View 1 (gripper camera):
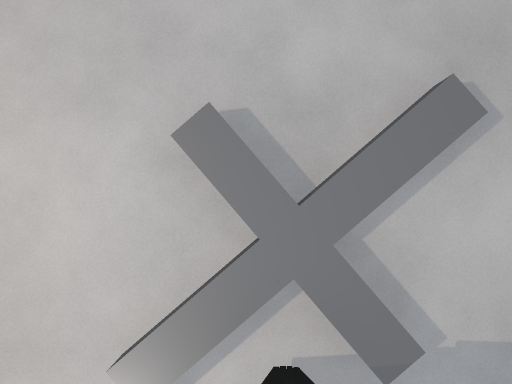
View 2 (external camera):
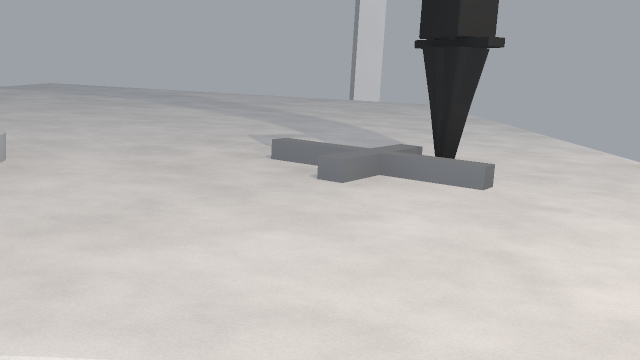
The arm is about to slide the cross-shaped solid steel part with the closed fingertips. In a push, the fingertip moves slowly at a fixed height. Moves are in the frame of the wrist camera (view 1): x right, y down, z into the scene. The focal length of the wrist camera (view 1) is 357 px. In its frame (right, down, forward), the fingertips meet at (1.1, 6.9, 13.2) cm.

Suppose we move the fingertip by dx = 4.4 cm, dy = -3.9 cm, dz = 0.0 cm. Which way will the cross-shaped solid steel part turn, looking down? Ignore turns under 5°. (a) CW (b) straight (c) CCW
c
